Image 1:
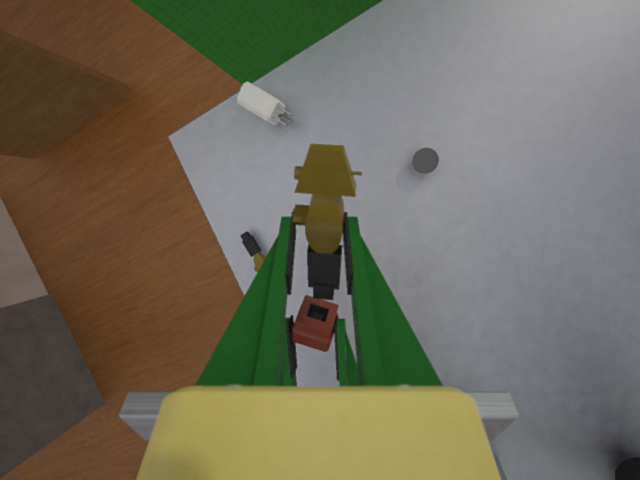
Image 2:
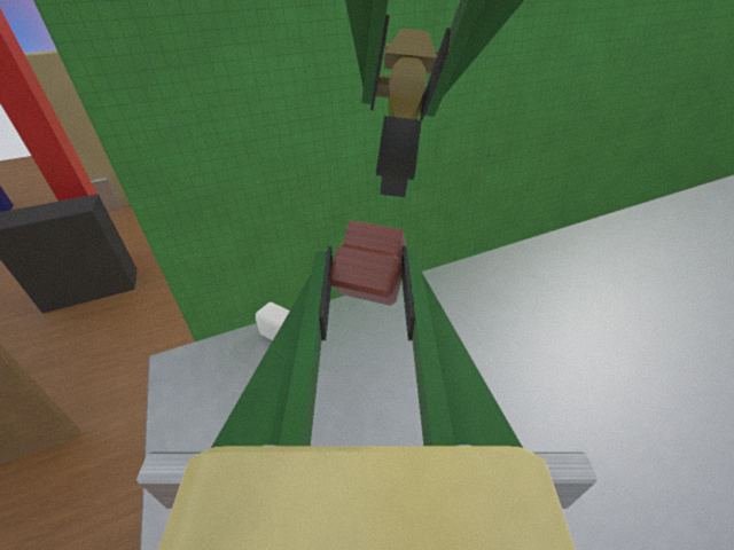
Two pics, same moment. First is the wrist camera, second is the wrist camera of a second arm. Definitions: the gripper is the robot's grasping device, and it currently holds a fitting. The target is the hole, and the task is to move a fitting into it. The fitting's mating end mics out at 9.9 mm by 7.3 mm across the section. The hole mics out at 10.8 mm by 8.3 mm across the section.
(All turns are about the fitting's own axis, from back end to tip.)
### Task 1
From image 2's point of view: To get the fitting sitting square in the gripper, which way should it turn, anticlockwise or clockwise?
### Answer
Clockwise

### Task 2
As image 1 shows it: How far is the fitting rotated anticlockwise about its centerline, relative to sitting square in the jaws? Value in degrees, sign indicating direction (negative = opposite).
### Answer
-6
